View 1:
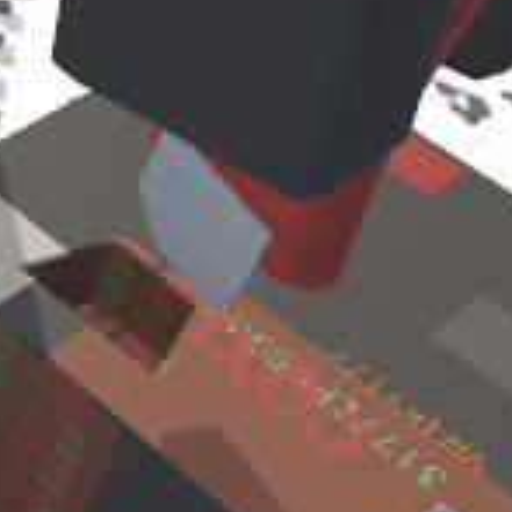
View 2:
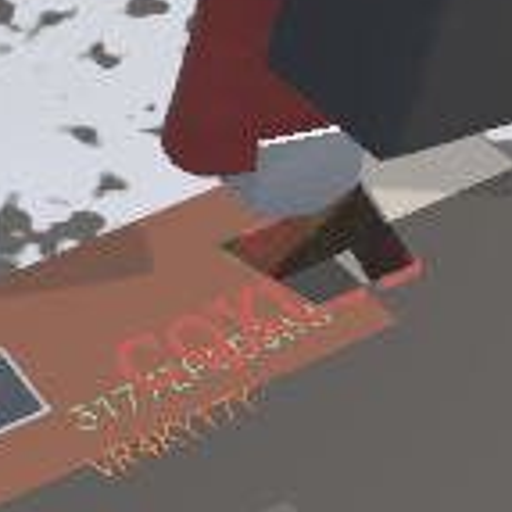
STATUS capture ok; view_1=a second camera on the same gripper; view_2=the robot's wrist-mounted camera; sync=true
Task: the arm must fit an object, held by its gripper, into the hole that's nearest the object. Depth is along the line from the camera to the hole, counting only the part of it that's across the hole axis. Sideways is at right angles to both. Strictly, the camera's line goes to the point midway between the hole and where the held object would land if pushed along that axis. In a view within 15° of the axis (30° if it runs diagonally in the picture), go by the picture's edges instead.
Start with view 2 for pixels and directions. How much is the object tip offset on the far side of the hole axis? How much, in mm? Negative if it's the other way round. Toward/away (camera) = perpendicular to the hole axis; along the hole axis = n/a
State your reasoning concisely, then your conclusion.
View 2: leading end at [279, 196], hole at [327, 247]
View 1: leading end at [202, 268], hole at [121, 295]
Let g be the gap along the axis, d the offset away from view 2's camera, and s the offset to the right in view 2
s ≈ -4.3 mm
In view 2 it looks 3.5 mm out along the axis: 0.72 g + 0.7 d + 0.01 s = 3.5
In view 1 it looks 4.6 mm out along the axis: 0.72 g - 0.25 d + 0.64 s = 4.6
Solving: g = 8.8 mm, d = -4.0 mm
So: -4.0
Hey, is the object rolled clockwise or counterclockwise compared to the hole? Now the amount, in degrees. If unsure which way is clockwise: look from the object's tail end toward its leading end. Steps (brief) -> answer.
Across its leading end, its midline runs from [234, 205] to [324, 187]
Matched to the hole, that would run from [241, 214] to [317, 179]
So it's rolled about 16° clockwise
So: clockwise, 16°
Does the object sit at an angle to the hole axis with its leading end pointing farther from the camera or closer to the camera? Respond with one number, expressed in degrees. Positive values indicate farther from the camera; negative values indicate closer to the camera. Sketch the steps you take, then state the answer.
If it were straight, the object would be seen about 47° from end-on
It's seen about 43° from end-on
Its tail end leans 47 - 43 = 4° closer to the camera, so its leading end points farther from the camera
So: 4
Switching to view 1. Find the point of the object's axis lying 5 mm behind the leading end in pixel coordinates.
[225, 226]
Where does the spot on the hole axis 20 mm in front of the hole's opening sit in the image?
[186, 129]
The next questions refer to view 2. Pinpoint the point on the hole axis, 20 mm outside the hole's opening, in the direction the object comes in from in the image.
[355, 68]
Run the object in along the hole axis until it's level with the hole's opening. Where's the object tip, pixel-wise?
[270, 270]
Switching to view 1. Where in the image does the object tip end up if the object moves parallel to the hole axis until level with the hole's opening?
[172, 337]
